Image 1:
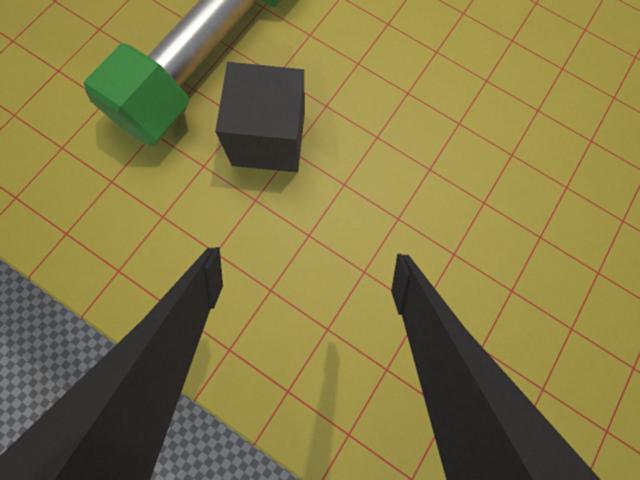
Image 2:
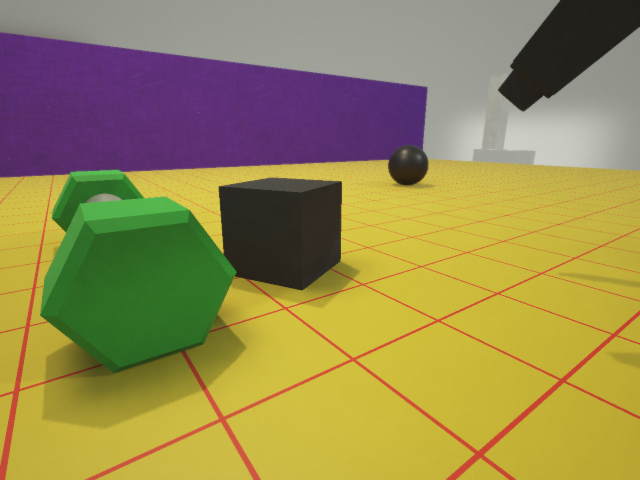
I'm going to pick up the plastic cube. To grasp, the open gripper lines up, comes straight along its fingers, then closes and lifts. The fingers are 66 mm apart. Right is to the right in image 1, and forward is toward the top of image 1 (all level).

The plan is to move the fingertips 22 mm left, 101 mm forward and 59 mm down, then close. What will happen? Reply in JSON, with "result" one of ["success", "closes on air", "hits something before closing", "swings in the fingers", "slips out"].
{"result": "success"}

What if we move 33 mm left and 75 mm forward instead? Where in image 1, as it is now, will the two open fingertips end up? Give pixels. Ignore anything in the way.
[154, 91] and [309, 98]

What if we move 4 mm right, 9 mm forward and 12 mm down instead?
[239, 250] and [395, 255]
